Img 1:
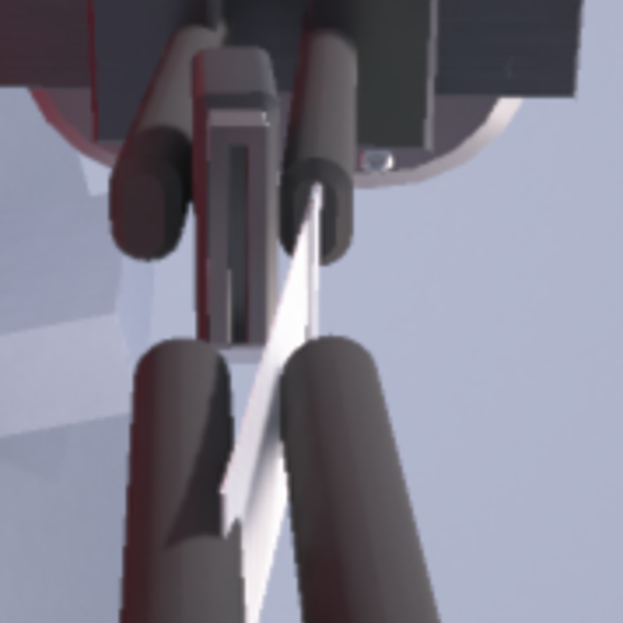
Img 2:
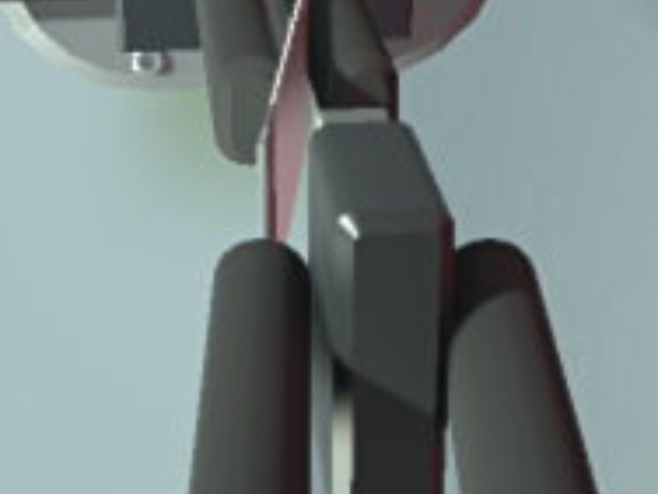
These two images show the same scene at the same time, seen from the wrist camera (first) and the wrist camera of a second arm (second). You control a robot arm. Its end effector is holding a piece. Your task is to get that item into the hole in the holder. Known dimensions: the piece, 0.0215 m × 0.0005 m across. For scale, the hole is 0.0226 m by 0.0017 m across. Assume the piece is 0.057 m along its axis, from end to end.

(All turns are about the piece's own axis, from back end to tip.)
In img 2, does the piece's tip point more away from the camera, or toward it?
Toward
